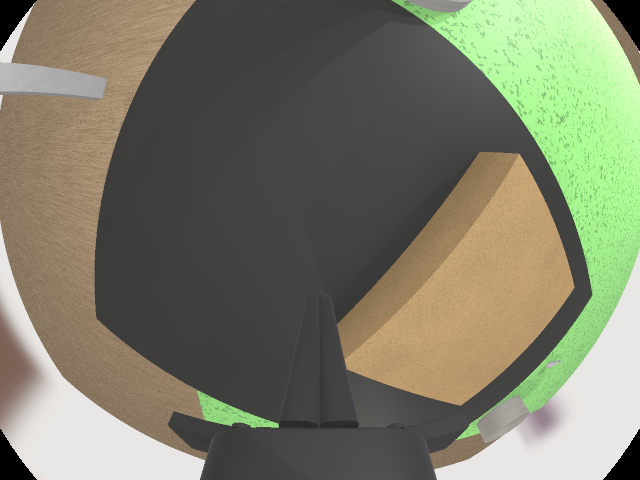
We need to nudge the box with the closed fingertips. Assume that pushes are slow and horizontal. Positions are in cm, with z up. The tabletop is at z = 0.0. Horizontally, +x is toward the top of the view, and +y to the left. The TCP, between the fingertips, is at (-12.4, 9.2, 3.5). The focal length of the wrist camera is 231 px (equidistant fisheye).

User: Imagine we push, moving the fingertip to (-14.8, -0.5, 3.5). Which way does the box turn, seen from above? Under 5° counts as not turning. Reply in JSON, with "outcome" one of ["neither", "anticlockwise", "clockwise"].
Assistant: {"outcome": "neither"}

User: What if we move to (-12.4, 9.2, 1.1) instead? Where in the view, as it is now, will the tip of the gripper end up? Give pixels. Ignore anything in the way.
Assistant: (319, 276)

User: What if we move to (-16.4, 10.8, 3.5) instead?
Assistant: (295, 345)
